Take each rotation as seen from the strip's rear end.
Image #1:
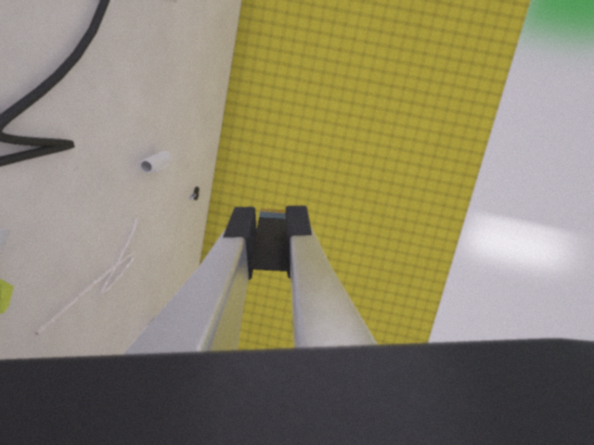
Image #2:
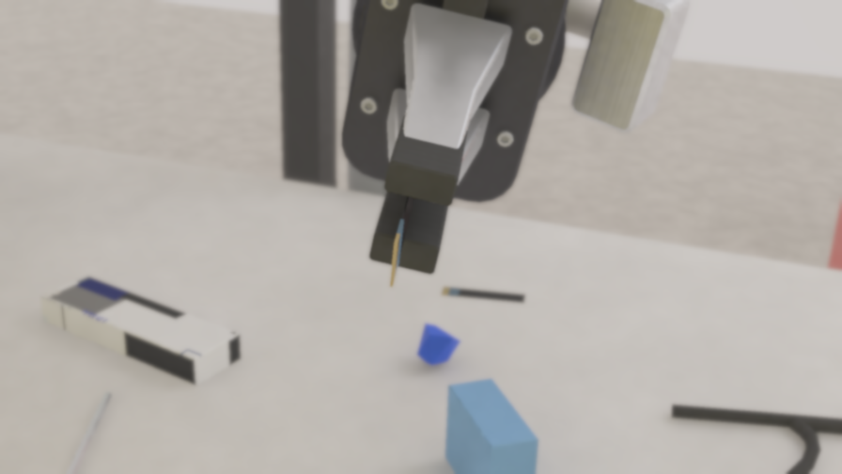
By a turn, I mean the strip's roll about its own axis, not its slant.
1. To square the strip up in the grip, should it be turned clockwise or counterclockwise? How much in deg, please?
6° counterclockwise
